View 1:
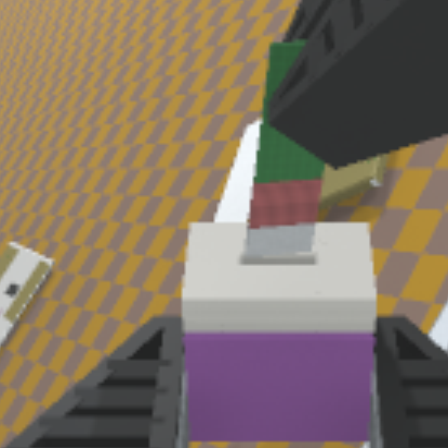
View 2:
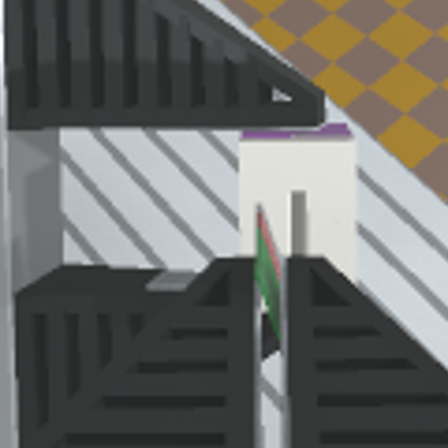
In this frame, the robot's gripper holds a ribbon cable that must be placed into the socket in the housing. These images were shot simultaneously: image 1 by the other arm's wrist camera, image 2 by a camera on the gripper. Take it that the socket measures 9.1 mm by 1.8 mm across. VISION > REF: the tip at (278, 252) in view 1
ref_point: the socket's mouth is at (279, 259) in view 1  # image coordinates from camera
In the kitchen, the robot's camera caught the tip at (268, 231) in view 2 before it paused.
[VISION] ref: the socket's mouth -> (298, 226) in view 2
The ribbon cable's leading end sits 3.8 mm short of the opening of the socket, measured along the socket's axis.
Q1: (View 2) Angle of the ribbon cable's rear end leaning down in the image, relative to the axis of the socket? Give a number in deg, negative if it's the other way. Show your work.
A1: Tip at (268, 231)
20 mm back along its center line: (268, 285)
If it were straight, that would be at (267, 265)
The difference has a component of 20.2 px down in the image
At about 8.7 px/mm, that's 20.2 / 8.7 = 2.3 mm
Its rear end leans asin(2.3 / 20) = 7° that way, so its tip points up in the image
So: 7
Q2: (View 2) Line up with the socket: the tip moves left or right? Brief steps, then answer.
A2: Tip at (268, 231), socket at (298, 226)
Gap along the axis ≈ 3.8 mm
Pushed straight in, it lands at (268, 226)
Its miss has a component of 29.2 px left
Scale that way ≈ 7.6 px/mm
Offset = 29.2 / 7.6 = 3.8 mm
So: Right
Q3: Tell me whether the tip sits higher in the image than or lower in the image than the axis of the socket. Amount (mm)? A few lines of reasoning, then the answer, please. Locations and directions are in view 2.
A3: Tip at (268, 231), socket at (298, 226)
Gap along the axis ≈ 3.8 mm
Pushed straight in, it lands at (268, 226)
Its miss has a component of 0.6 px up in the image
Scale that way ≈ 7.49 px/mm
Offset = 0.6 / 7.49 = 0.1 mm
So: 0.1 mm higher
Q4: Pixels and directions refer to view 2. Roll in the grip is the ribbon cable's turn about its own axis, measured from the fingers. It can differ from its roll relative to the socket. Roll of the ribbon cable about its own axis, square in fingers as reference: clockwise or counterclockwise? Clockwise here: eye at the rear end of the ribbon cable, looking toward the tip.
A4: Counterclockwise
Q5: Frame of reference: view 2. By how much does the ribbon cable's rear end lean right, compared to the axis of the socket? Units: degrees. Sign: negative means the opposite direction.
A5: 0
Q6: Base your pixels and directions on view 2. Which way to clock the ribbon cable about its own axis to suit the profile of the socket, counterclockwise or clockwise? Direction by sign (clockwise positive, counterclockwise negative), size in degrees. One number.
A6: 18
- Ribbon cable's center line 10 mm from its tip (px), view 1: (288, 179)
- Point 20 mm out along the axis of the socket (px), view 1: (279, 113)
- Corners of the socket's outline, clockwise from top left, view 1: (242, 254), (316, 254), (316, 263), (241, 263)
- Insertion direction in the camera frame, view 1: [0.00, 0.83, 0.55]
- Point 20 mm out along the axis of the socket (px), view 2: (300, 258)
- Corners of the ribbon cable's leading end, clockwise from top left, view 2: (255, 203), (261, 202), (281, 258), (275, 260)
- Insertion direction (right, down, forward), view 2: [0.02, -0.11, 0.99]
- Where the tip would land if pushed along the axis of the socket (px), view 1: (278, 278)
